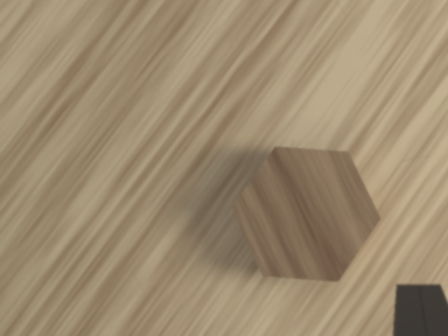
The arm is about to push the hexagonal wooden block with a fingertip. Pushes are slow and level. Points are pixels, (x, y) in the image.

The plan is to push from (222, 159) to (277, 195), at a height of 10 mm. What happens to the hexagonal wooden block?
It slides along with almost no turn.
